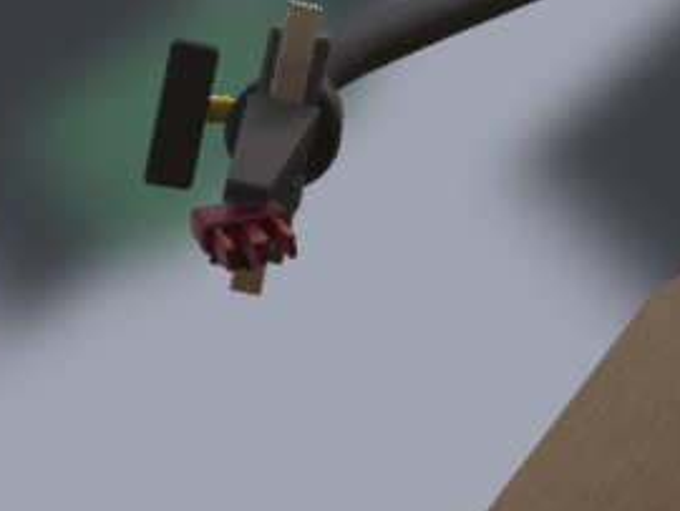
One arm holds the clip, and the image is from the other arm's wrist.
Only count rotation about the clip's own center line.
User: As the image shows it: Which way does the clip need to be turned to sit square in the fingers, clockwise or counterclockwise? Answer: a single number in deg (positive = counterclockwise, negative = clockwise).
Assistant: -16
